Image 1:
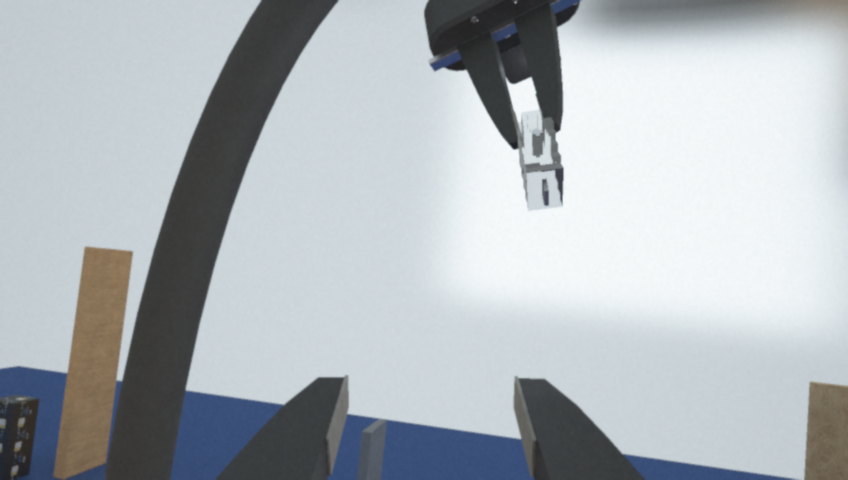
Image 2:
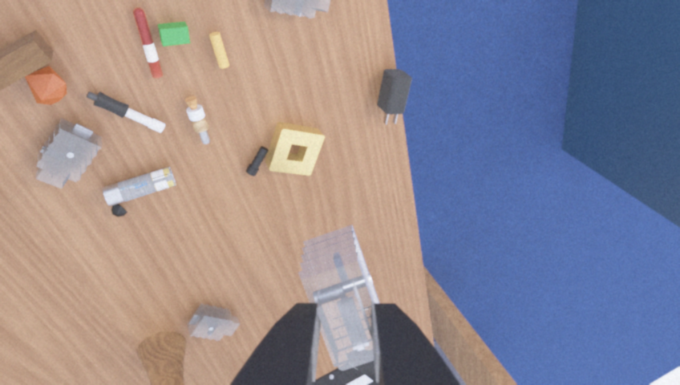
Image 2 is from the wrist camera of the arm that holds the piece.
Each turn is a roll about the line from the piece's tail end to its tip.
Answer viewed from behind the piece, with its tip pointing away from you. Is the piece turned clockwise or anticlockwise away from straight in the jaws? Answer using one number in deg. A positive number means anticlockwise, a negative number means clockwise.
19
